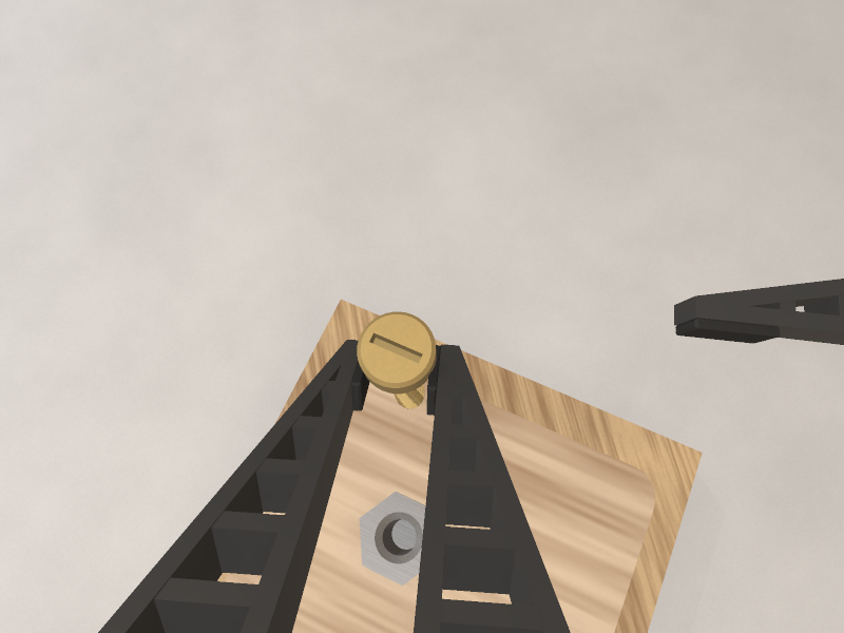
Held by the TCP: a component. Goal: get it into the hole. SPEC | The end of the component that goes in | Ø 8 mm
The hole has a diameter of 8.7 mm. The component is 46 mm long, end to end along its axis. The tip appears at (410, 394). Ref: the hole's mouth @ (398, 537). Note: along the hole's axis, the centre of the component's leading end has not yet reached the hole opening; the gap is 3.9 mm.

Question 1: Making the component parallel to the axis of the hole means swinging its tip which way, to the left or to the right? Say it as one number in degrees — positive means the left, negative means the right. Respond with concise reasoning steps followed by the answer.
Tip at (410, 394)
30 mm back along its center line: (402, 367)
If it were straight, that would be at (401, 367)
The difference has a component of 0.7 px to the right
At about 4.61 px/mm, that's 0.7 / 4.61 = 0.2 mm
Its tail end leans asin(0.2 / 30) = 0° that way
=> 0

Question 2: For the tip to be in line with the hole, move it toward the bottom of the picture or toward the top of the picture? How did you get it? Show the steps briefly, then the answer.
Tip at (410, 394), hole at (398, 537)
Gap along the axis ≈ 3.9 mm
Pushed straight in, it lands at (411, 397)
Its miss has a component of 140.1 px toward the top of the picture
Scale that way ≈ 3.92 px/mm
Offset = 140.1 / 3.92 = 35.7 mm
=> down

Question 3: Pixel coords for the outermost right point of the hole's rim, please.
(416, 537)

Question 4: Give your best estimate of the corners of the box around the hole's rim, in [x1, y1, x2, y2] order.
[381, 519, 416, 556]

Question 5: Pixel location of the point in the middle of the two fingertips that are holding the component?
(402, 355)

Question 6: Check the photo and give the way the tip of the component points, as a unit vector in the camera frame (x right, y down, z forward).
[0.04, 0.32, 0.95]

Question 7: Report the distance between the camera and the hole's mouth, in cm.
15.7 cm

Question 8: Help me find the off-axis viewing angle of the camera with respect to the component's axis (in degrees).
12

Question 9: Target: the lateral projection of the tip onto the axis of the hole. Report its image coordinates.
(397, 538)
